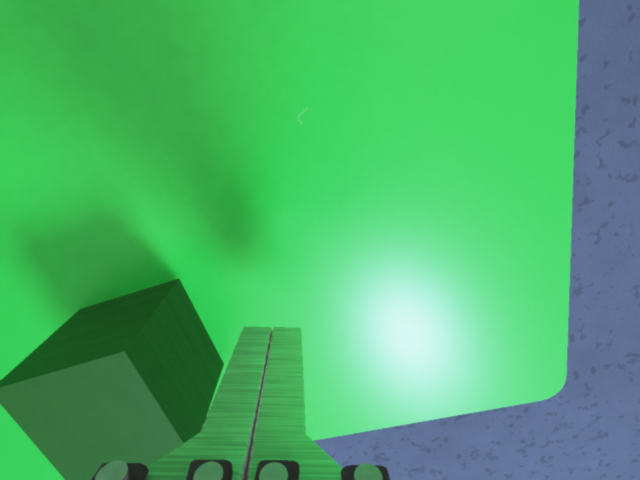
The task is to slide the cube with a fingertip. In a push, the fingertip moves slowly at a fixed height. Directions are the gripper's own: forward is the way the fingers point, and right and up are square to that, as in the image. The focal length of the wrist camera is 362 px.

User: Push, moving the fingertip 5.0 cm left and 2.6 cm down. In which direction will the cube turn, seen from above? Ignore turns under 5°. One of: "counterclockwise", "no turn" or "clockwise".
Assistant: clockwise

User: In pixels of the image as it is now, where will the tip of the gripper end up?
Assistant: (111, 425)

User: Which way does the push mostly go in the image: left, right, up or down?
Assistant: left

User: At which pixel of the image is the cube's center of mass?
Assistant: (129, 374)

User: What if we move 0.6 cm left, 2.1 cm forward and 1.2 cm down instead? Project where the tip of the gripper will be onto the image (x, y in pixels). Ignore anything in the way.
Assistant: (261, 347)
